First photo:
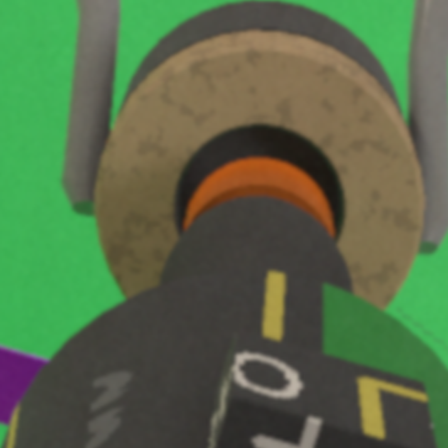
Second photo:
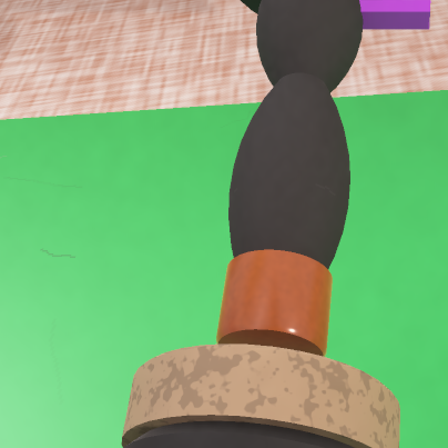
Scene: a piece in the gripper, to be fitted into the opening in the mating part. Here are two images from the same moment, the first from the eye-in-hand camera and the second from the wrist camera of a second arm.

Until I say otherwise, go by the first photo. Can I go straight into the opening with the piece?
Yes. It's lined up and straight, so push it straight in.
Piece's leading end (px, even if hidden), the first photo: (258, 228)
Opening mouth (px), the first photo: (259, 208)
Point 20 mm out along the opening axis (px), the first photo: (258, 285)
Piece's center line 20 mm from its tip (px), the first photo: (255, 311)
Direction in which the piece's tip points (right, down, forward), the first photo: [0.01, -0.12, 0.99]
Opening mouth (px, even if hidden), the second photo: (265, 396)
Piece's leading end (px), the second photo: (270, 351)
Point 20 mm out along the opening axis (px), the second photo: (285, 215)
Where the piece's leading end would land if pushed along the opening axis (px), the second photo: (265, 397)
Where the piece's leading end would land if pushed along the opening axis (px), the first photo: (259, 212)
